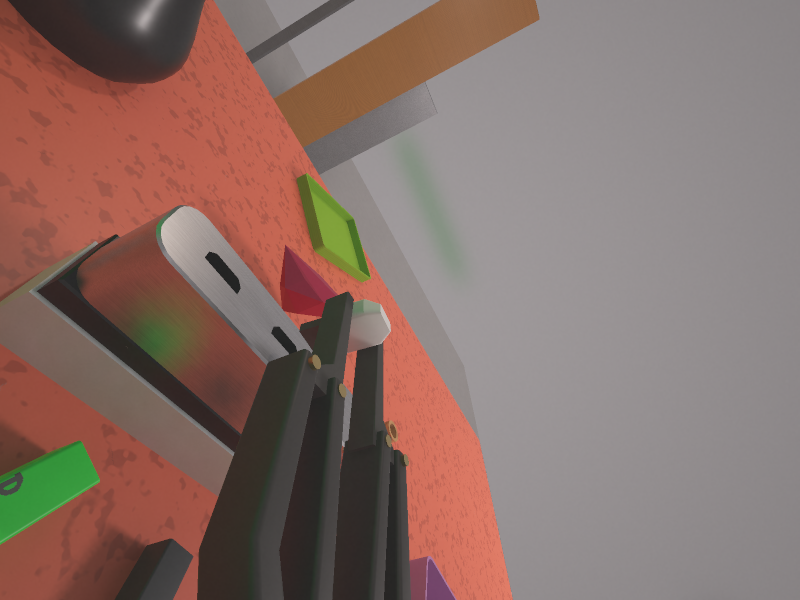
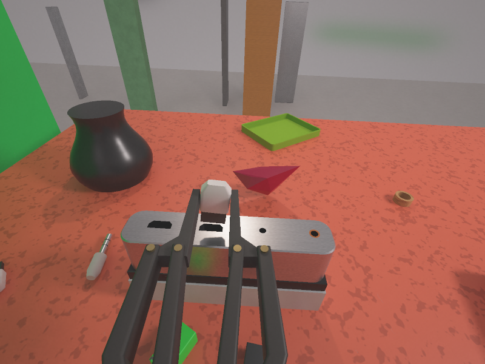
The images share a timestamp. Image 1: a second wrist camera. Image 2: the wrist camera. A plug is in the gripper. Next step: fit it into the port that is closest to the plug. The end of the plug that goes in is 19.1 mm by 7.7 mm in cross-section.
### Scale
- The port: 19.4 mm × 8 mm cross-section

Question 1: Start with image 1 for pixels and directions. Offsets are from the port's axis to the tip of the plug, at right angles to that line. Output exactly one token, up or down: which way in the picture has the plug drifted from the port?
down
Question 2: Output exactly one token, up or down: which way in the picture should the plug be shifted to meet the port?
up
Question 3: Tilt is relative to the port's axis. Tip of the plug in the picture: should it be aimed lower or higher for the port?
lower
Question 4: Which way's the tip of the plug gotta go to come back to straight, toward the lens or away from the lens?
Away
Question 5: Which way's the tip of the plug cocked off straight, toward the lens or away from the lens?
Toward
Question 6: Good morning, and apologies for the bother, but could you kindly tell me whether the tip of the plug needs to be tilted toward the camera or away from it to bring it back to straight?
Away
